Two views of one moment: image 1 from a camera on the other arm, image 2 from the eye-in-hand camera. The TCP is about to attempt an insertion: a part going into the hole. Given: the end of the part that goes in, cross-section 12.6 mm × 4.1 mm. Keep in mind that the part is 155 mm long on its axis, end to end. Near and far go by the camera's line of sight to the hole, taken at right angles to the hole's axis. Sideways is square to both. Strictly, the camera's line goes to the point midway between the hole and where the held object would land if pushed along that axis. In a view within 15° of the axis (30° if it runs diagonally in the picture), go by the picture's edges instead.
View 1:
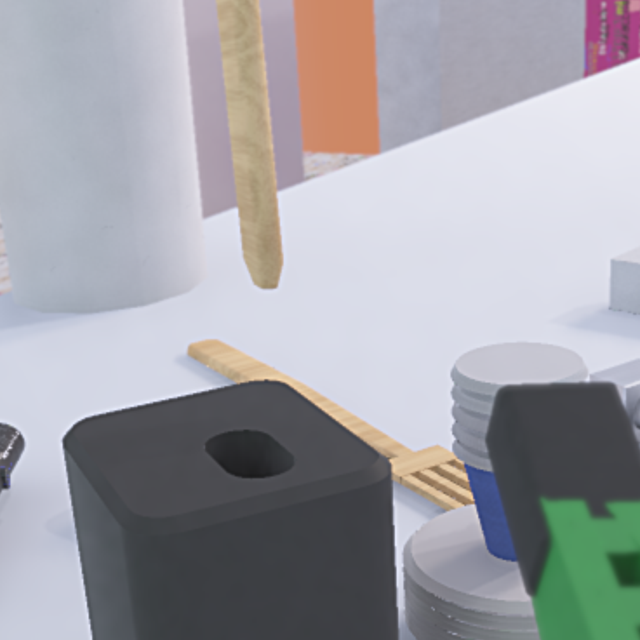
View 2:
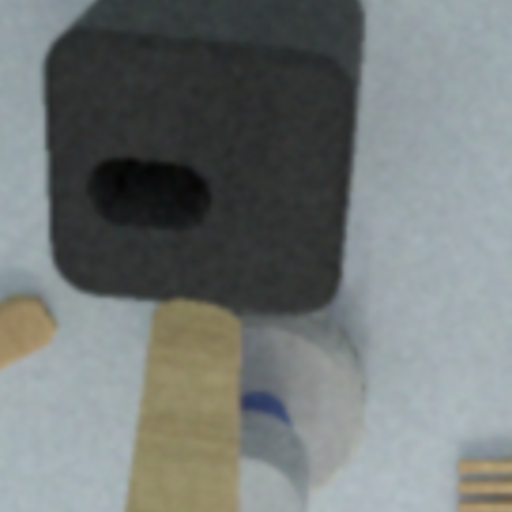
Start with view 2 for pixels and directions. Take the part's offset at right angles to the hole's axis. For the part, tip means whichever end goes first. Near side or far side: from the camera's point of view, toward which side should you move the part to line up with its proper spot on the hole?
Near side

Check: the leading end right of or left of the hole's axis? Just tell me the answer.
right

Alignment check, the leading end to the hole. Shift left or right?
left
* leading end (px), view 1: (265, 285)
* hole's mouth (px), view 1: (248, 453)
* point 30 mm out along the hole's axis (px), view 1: (231, 259)
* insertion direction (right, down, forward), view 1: [0.10, 0.91, 0.39]
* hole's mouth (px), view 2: (149, 194)
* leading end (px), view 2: (197, 310)
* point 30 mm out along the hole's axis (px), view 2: (113, 264)
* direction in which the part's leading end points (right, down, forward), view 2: [-0.09, -0.56, 0.82]
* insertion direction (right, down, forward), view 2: [0.01, -0.54, 0.84]
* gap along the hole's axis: 22 mm
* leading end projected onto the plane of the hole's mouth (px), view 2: (215, 256)
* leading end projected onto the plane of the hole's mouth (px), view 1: (276, 418)
